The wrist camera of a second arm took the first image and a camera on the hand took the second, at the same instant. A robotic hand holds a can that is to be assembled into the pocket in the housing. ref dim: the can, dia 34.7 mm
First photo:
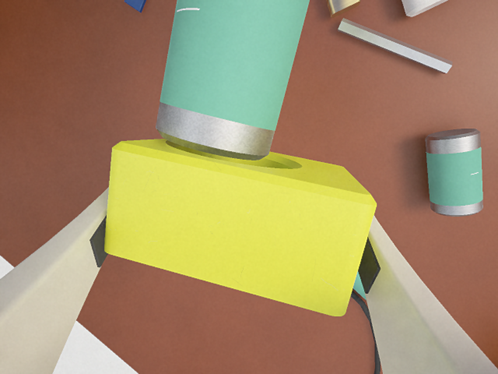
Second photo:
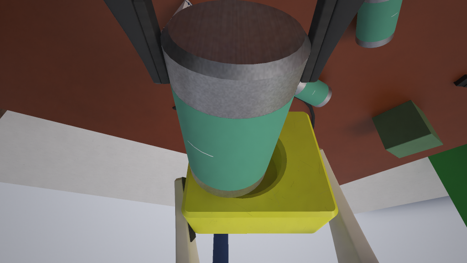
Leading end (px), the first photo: [212, 146]
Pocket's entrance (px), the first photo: [235, 152]
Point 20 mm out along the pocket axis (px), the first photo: [246, 88]
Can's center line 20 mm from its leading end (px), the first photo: [227, 79]
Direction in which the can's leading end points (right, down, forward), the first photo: [-0.24, 0.94, 0.23]
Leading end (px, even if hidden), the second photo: [228, 162]
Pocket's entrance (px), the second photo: [241, 154]
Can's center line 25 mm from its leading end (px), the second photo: [230, 128]
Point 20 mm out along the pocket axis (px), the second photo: [242, 127]
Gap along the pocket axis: 0.001 m
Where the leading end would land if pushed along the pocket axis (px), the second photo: [228, 163]
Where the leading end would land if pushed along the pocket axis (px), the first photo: [212, 149]
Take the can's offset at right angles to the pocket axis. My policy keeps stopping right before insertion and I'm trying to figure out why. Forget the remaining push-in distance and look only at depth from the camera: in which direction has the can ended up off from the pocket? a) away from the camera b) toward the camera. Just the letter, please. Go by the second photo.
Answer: b
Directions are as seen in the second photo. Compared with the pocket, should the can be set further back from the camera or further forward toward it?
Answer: Further back
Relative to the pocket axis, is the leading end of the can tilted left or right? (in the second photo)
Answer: Left
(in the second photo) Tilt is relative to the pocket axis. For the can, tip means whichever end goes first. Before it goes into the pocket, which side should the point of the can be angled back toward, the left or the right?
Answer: It should be angled back toward the right.
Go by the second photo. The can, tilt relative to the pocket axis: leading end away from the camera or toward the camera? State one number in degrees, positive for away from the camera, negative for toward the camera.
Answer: 0
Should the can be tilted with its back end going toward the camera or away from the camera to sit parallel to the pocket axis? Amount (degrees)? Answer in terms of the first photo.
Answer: 1 deg away
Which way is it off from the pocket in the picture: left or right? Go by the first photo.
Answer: Left
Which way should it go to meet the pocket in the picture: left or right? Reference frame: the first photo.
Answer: Right
